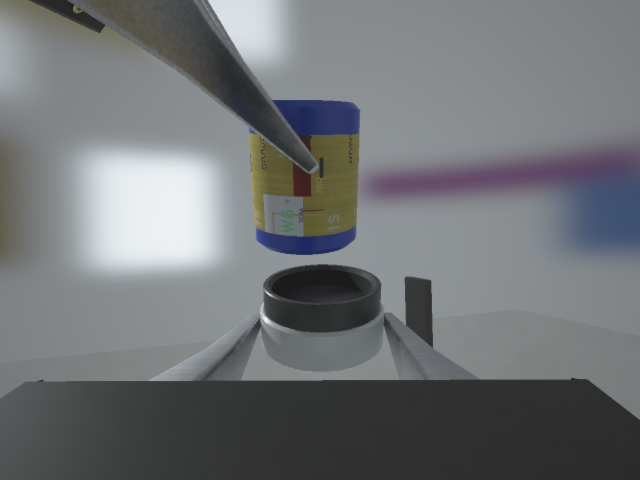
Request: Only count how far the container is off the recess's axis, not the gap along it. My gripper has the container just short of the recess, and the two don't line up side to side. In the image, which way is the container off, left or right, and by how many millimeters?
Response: Left, 6 mm
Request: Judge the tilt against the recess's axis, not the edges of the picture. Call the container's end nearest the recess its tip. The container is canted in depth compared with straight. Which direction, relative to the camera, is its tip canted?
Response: Away from the camera
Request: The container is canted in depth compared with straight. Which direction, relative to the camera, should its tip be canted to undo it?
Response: Toward the camera
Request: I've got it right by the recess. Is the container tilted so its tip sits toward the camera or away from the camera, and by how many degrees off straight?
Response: Tip away from the camera, 5°
